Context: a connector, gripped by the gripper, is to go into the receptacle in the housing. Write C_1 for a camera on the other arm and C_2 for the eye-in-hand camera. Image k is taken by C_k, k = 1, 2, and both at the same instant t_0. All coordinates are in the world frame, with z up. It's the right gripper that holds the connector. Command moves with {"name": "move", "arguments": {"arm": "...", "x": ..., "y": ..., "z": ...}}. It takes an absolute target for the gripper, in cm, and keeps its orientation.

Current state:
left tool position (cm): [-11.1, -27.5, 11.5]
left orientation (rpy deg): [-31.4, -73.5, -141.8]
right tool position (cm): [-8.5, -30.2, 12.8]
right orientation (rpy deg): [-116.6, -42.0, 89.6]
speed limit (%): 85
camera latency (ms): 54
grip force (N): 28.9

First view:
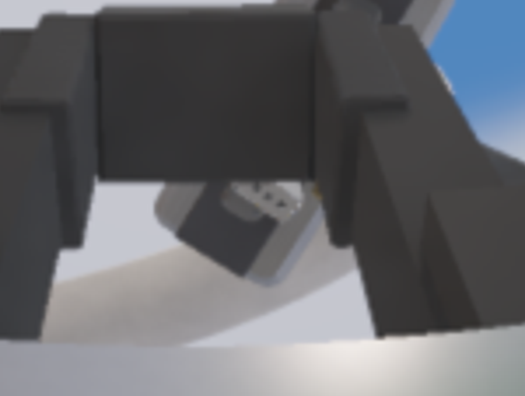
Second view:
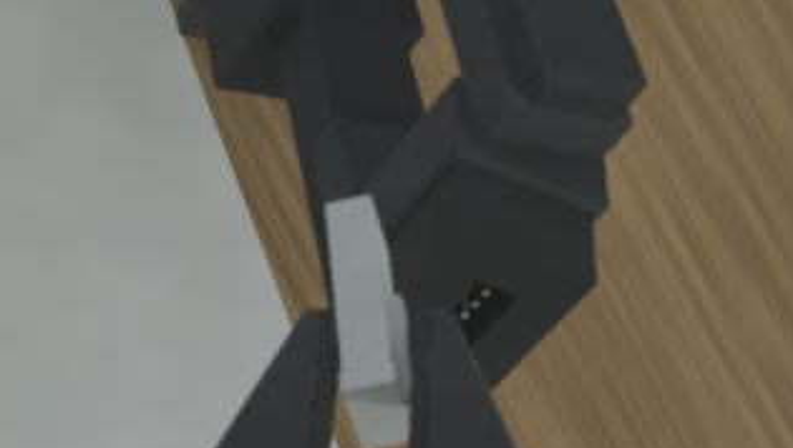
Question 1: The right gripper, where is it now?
[-8.5, -30.2, 12.8]

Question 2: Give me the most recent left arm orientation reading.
[-31.4, -73.5, -141.8]

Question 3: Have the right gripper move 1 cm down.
{"name": "move", "arguments": {"arm": "right", "x": -8.5, "y": -30.2, "z": 11.8}}
